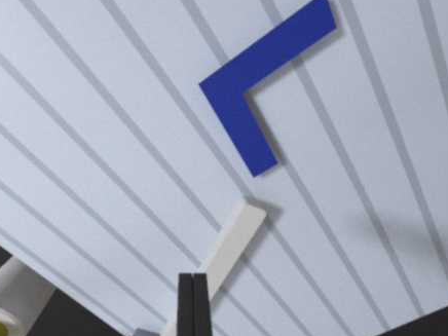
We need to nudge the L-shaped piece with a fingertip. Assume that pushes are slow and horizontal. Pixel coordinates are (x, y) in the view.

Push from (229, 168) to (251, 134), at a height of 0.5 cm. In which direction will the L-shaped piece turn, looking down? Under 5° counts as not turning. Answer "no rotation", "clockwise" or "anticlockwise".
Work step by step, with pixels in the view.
In the view, it goes mostly up.
The center of mass is at (256, 92).
The push's line passes right of the center of mass.
Pushing up, right of the center of mass, turns it counterclockwise.
Answer: anticlockwise
